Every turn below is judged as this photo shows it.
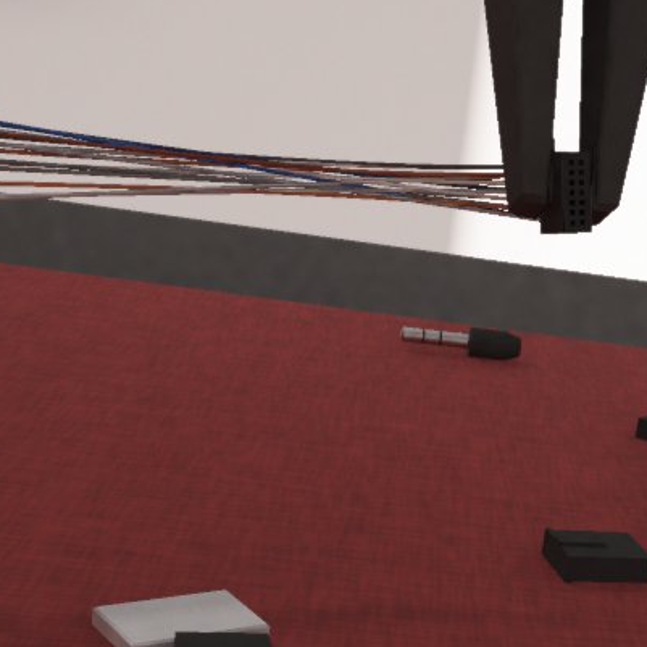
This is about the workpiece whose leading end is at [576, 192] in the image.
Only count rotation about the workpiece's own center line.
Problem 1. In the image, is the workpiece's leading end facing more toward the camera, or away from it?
Toward

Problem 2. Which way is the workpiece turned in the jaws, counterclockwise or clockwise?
Counterclockwise

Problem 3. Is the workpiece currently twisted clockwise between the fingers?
No
